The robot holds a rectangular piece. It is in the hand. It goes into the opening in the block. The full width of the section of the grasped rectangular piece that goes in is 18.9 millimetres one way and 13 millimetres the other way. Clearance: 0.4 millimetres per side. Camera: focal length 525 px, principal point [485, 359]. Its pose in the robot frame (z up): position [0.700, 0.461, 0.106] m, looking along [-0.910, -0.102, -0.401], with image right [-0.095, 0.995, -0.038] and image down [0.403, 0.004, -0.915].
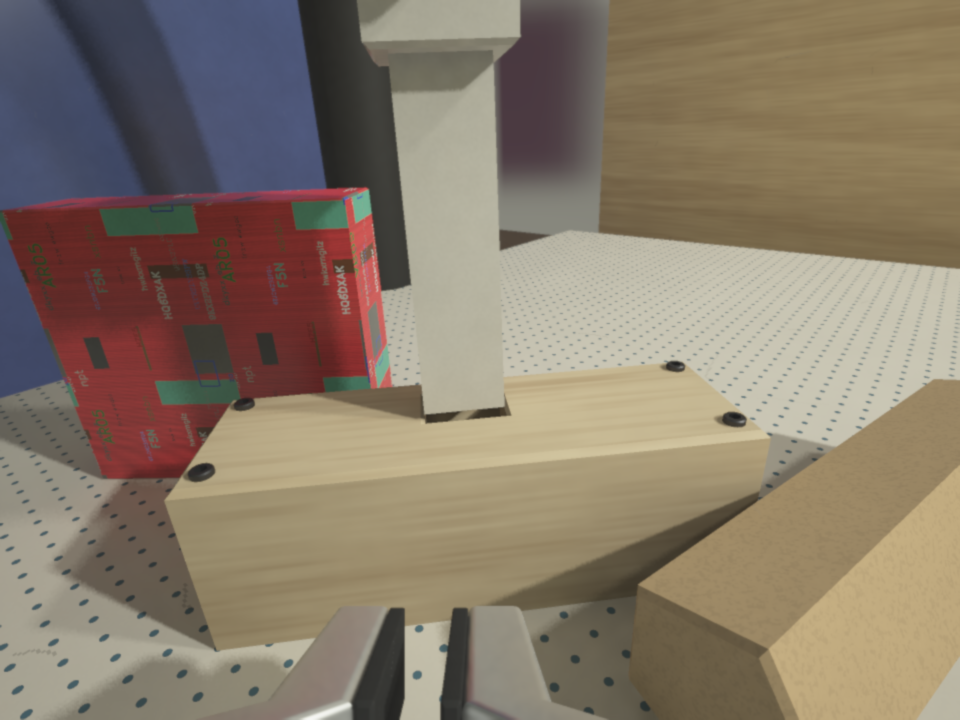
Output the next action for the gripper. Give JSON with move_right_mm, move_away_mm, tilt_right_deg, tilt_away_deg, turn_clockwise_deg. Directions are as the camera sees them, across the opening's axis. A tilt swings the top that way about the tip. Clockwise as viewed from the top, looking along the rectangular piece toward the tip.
{"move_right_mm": 0.2, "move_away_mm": 0.1, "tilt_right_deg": 0, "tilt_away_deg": 0, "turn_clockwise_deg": 0}
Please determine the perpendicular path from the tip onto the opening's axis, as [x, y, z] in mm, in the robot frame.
[-0.1, 0.2, 0.0]
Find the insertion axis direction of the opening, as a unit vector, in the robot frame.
[0.00, 0.00, -1.00]
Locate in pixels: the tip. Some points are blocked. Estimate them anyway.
[462, 397]
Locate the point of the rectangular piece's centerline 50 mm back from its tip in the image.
[448, 184]
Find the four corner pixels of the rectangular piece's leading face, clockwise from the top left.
[423, 389], [496, 382], [504, 406], [424, 414]
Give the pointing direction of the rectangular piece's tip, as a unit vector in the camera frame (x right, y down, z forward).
[0.04, 0.92, 0.40]
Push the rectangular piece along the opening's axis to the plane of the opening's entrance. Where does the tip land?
[463, 404]
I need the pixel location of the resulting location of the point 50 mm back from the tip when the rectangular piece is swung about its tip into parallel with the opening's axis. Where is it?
[449, 184]
